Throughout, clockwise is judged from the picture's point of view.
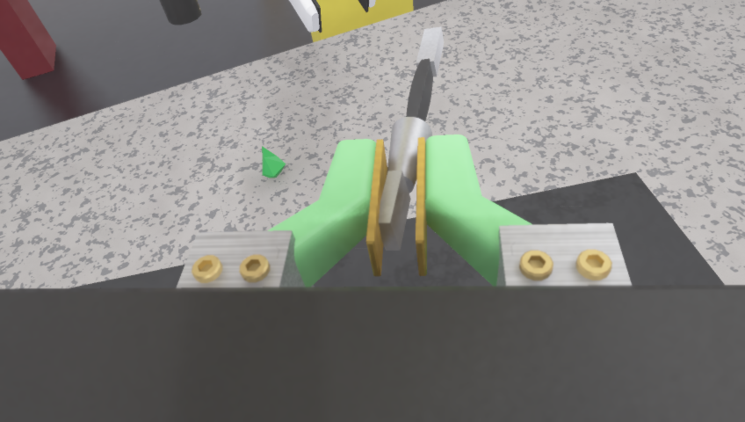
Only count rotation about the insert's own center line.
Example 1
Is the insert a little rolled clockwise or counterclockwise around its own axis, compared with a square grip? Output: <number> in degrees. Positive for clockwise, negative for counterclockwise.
-8
